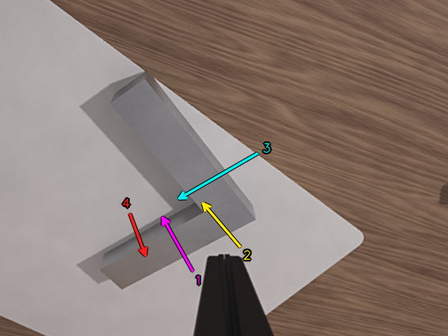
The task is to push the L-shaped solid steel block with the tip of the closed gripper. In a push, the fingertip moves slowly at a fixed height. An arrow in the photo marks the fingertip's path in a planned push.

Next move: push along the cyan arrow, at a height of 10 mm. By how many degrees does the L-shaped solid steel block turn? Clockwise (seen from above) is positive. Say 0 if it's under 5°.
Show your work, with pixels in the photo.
The push goes from (257, 153) to (179, 198).
In the photo, it goes mostly left.
The center of mass is at (176, 199).
The push's line passes through the center of mass.
Pushing left, through the center of mass, slides it with almost no turn.
Answer: 0
